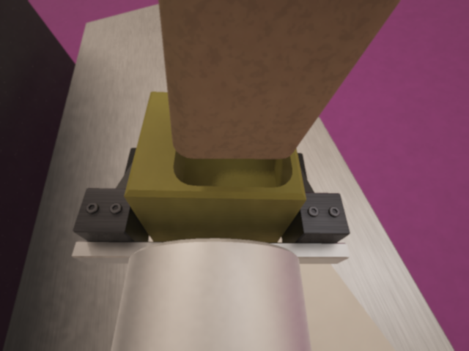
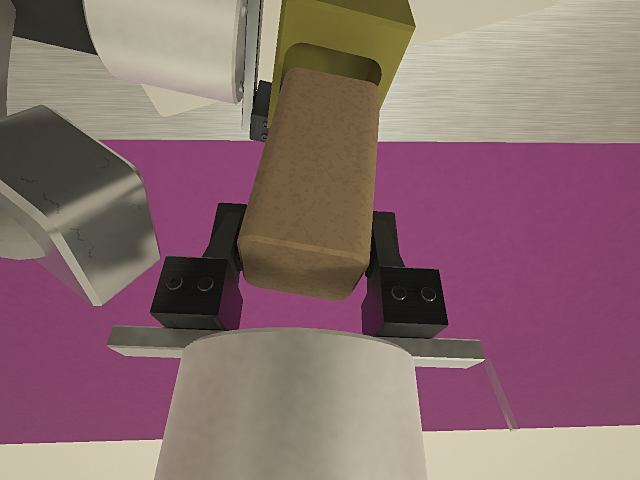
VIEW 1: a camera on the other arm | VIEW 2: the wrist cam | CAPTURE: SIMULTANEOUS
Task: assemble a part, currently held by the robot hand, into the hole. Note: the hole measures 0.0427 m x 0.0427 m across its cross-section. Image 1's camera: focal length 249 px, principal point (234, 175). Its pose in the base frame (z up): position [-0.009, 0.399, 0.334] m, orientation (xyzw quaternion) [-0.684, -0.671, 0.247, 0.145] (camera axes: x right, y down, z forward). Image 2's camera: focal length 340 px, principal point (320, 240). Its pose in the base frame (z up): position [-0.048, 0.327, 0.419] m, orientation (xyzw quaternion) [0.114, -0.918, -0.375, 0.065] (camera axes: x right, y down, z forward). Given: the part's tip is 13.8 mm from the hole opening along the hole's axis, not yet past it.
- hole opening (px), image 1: (233, 139)
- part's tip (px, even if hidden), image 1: (232, 111)
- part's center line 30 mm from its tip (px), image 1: (251, 25)
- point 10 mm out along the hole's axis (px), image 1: (235, 120)
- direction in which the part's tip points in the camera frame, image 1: [-0.16, 0.45, 0.88]
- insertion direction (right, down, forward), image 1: [-0.07, 0.54, 0.84]
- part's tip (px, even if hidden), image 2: (327, 113)
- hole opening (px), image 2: (326, 96)
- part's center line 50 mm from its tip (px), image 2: (311, 207)
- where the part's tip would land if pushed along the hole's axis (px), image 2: (327, 94)
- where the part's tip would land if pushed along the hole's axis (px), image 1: (229, 138)

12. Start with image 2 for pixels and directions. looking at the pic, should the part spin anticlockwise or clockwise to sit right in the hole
clockwise

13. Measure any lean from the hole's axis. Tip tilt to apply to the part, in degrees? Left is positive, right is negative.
+7.0°

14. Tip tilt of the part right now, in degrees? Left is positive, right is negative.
-7.0°

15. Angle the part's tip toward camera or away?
away

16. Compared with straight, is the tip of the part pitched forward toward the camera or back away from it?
The tip is pitched forward toward the camera.

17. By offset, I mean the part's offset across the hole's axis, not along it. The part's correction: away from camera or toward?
Away from the camera.

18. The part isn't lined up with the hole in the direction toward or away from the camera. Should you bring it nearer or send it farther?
Farther

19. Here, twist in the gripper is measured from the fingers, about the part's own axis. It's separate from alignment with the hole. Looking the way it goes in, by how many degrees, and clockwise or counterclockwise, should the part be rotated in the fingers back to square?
It should be rotated 3.8° counterclockwise back to square.

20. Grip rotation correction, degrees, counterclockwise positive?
+3.8°
